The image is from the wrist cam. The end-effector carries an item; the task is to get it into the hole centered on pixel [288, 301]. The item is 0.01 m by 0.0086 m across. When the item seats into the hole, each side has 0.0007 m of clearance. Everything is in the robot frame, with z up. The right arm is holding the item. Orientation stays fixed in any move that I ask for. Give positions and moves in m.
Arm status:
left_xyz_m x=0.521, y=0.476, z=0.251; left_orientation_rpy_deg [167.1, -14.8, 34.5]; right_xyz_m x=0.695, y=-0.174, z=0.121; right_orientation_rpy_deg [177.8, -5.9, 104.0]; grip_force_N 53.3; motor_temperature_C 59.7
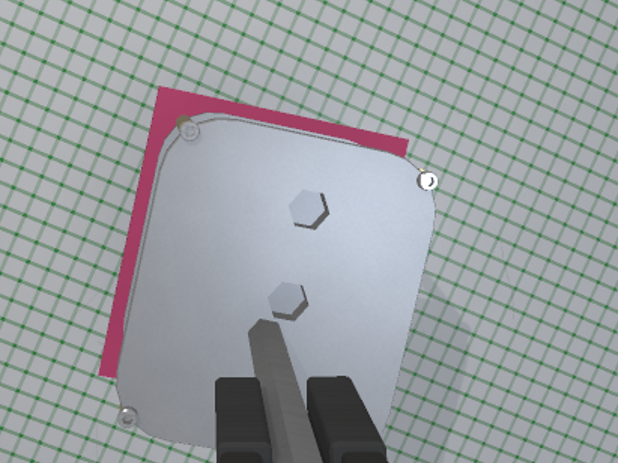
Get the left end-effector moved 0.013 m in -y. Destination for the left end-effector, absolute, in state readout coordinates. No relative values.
x=0.521, y=0.463, z=0.251
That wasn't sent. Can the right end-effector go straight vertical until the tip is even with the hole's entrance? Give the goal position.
x=0.695, y=-0.174, z=0.120
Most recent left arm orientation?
[167.1, -14.8, 34.5]
